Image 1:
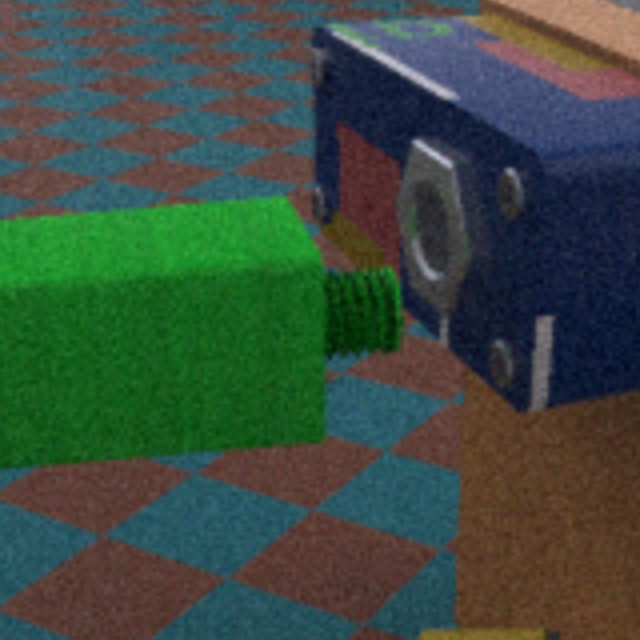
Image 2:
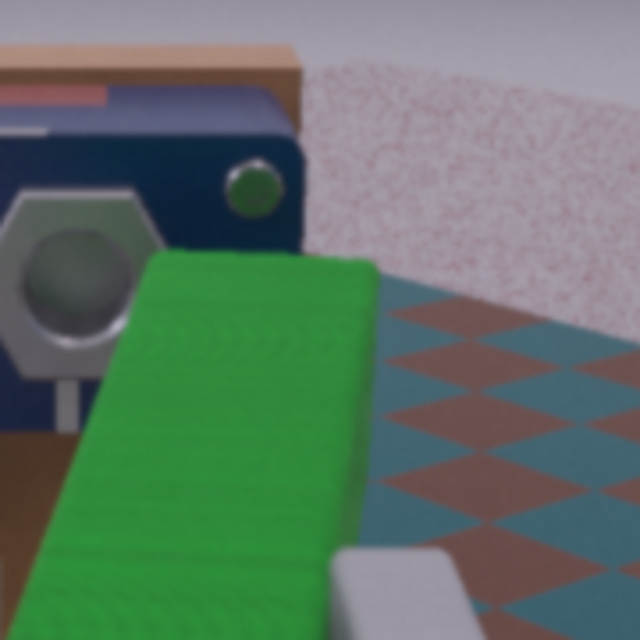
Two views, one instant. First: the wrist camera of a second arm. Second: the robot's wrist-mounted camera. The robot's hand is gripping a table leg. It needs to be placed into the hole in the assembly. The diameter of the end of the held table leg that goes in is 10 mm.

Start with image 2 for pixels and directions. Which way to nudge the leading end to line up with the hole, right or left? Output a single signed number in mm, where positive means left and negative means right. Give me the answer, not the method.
+19
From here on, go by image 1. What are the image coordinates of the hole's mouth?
(429, 229)
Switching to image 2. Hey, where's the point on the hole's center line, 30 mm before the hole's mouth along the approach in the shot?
(77, 371)
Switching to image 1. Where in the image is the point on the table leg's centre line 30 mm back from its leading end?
(120, 332)
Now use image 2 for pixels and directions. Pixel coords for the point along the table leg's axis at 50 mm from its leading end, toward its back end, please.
(224, 511)
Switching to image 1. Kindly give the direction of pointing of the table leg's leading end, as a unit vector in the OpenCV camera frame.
[0.96, -0.12, 0.25]
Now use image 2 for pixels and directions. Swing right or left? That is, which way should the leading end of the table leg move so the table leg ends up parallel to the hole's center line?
left
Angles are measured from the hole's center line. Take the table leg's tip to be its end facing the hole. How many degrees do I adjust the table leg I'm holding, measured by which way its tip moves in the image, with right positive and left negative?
-8°
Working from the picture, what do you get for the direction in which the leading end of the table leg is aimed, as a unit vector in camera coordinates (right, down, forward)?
[0.14, -0.40, 0.90]
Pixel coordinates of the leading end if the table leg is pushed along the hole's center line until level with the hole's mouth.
(257, 305)
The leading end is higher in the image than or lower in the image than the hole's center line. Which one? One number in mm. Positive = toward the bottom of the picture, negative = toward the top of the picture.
+2
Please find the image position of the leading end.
(266, 338)
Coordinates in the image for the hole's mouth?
(77, 288)
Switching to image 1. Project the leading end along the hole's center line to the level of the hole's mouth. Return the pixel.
(494, 295)
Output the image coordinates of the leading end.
(392, 309)
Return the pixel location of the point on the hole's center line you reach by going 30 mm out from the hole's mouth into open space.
(194, 259)
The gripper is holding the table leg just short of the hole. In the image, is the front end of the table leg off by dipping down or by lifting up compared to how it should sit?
down
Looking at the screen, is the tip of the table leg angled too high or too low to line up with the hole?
Too low
